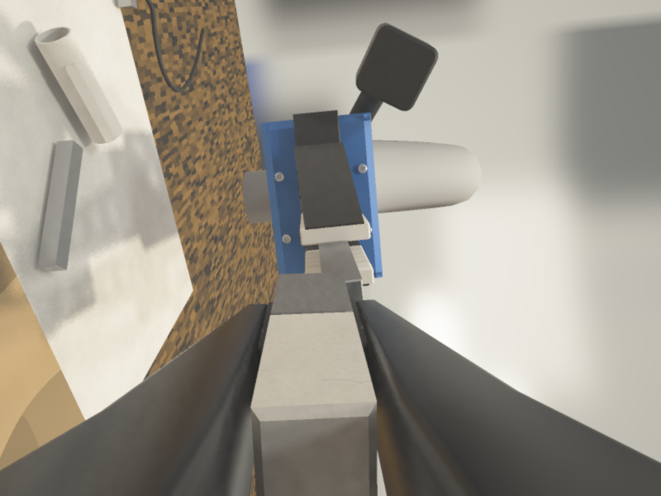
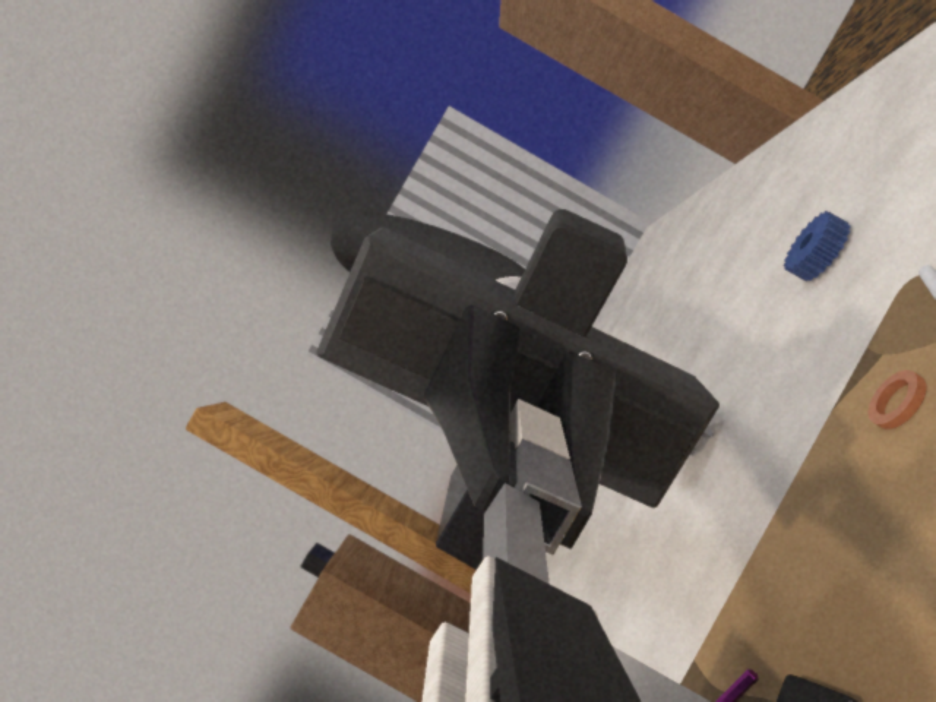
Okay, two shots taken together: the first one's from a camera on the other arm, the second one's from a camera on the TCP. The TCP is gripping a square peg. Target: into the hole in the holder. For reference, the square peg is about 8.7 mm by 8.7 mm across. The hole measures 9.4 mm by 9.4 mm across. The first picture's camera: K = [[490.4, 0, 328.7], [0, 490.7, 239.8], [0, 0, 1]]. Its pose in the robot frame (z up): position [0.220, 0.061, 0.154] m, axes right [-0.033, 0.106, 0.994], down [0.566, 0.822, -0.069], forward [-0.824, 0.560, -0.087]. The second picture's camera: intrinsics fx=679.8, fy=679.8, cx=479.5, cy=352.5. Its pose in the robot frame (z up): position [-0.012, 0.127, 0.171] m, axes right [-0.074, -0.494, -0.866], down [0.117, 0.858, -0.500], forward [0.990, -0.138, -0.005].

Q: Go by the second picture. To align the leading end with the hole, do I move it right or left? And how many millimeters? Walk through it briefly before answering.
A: Leading end at [511, 507], hole at [540, 520]
Gap along the axis ≈ 0.2 mm
Pushed straight in, it lands at [511, 506]
Its miss has a component of 27.4 px left
Scale that way ≈ 4.55 px/mm
Offset = 27.4 / 4.55 = 6.0 mm
Answer: Right, 6.0 mm

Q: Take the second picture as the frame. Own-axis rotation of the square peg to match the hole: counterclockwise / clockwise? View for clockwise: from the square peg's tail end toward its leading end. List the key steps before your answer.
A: Across its leading end, its midline runs from [494, 497] to [528, 516]
Matched to the hole, that would run from [493, 499] to [529, 515]
So it's rolled about 5° clockwise
Answer: Counterclockwise

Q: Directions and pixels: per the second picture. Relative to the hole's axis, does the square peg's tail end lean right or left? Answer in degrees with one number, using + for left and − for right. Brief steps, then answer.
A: Leading end at [511, 507]
20 mm back along its center line: [514, 558]
If it were straight, that would be at [514, 558]
The difference has a component of 0.0 px right
At about 5.24 px/mm, that's 0.0 / 5.24 = 0.0 mm
Its tail end leans asin(0.0 / 20) = 0° that way
Answer: 0

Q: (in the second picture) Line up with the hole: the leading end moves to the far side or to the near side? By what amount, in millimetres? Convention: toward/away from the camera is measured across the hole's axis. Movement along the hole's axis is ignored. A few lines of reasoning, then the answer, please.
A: The second picture: leading end at [511, 507], hole at [540, 520]
The first picture: leading end at [344, 300], hole at [311, 302]
Let g be the gap along the axis, d the offset away from the second picture's camera, and s the offset to the right in the second picture
s ≈ -6.0 mm
In the second picture it looks -3.4 mm out along the axis: 0.5 g + 0.87 d + 0.03 s = -3.4
In the first picture it looks 0.2 mm out along the axis: 0.32 g - 0.81 d + 0.48 s = 0.2
Solving: g = 0.1 mm, d = -3.8 mm
Answer: Far side, 3.8 mm

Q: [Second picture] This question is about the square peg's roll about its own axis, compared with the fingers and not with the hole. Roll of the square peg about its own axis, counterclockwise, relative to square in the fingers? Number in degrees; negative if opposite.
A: -1

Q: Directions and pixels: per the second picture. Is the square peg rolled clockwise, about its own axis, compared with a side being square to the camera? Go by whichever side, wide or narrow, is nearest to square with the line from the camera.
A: Yes
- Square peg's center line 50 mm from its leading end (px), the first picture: [333, 250]
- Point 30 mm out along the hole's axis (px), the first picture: [311, 267]
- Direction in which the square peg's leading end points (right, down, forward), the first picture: [0.04, 0.20, -0.98]
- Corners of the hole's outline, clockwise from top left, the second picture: [530, 494], [569, 511], [549, 545], [511, 528]
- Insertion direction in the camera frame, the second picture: [0.02, -0.27, 0.96]
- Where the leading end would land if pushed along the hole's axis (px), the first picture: [344, 300]
